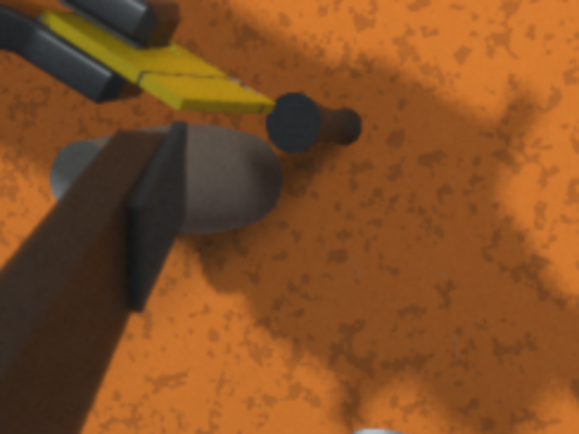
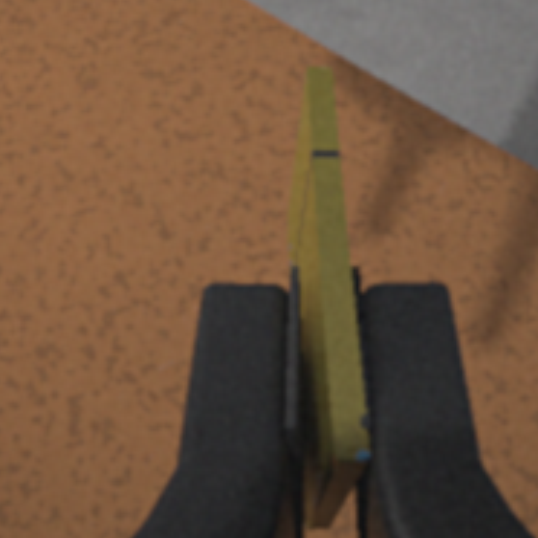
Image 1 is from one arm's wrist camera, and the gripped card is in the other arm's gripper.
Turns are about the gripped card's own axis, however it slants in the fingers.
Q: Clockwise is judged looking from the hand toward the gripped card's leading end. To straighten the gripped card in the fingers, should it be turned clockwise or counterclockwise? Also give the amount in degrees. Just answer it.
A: counterclockwise, 6°

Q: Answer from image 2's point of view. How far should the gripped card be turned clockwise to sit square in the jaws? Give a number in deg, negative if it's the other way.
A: -6

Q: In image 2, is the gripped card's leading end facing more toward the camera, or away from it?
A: away
